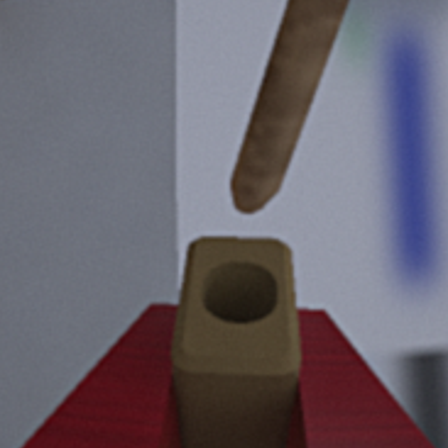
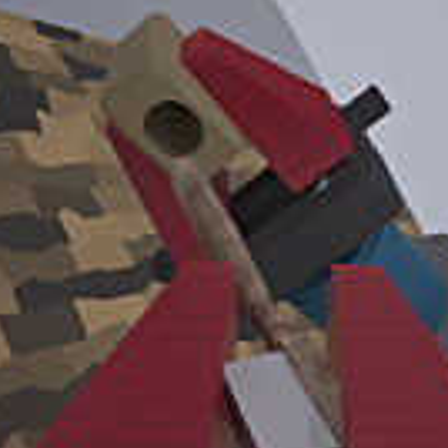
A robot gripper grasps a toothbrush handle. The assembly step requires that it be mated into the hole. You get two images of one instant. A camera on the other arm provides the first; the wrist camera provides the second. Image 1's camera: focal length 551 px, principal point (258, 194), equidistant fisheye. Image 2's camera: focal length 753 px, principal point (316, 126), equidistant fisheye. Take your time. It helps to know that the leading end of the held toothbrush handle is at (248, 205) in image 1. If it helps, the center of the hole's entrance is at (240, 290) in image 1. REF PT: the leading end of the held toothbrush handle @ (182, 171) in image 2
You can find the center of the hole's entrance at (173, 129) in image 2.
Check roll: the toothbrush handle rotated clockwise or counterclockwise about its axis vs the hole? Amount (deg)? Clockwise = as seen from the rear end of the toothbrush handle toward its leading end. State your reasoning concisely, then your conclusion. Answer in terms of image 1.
Across its leading end, its midline runs from (239, 199) to (257, 211)
Matched to the hole, that would run from (237, 202) to (260, 208)
So it's rolled about 39° clockwise
So: clockwise, 39°

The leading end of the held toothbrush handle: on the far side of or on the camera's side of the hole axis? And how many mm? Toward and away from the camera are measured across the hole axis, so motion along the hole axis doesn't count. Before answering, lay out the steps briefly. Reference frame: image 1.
Image 1: leading end at (248, 205), hole at (240, 290)
Image 2: leading end at (182, 171), hole at (173, 129)
Let g be the gap along the axis, d the offset away from image 1's camera, and s the offset to the right in image 1
s ≈ 0.9 mm
In image 1 it looks 13.7 mm out along the axis: 0.74 g + 0.68 d = 13.7
In image 2 it looks 9.8 mm out along the axis: 0.45 g - 0.67 d - 0.59 s = 9.8
Solving: g = 20.2 mm, d = -1.8 mm
So: camera's side, 1.8 mm

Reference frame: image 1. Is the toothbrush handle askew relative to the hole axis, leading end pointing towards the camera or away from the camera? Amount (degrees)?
0°

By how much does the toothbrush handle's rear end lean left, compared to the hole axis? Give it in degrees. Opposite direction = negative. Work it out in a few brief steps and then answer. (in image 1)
Leading end at (248, 205)
30 mm back along its center line: (308, 31)
If it were straight, that would be at (257, 22)
The difference has a component of 51.4 px right
At about 7.34 px/mm, that's 51.4 / 7.34 = 7.0 mm
Its rear end leans asin(7.0 / 30) = 13° that way, so its leading end points left
So: -13
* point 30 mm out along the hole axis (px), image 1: (245, 146)
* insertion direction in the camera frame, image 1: [-0.05, 0.84, 0.54]
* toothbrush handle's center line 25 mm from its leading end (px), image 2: (205, 214)
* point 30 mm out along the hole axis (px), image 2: (174, 190)
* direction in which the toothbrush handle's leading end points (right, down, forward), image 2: [-0.36, -0.30, 0.88]
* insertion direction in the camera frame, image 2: [-0.17, -0.45, 0.88]
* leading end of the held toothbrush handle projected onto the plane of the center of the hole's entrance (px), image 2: (180, 131)
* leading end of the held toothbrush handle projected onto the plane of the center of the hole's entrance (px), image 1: (244, 297)

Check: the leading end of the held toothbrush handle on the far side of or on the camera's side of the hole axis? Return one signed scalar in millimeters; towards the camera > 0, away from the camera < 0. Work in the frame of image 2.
-0.7

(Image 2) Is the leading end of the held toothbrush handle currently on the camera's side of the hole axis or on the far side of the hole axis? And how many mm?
far side, 0.7 mm
